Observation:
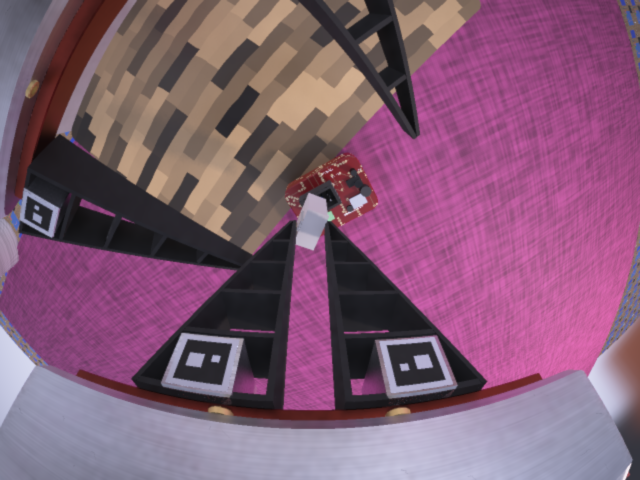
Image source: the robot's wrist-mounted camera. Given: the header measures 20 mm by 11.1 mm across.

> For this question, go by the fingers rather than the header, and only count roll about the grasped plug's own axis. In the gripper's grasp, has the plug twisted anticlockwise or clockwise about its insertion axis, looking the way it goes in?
Clockwise
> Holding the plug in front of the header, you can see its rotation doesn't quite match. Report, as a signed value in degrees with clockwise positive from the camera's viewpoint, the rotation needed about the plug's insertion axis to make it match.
+38 degrees
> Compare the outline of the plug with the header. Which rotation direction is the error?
Counterclockwise
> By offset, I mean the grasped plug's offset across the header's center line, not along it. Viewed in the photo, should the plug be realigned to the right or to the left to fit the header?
Right
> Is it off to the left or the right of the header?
left
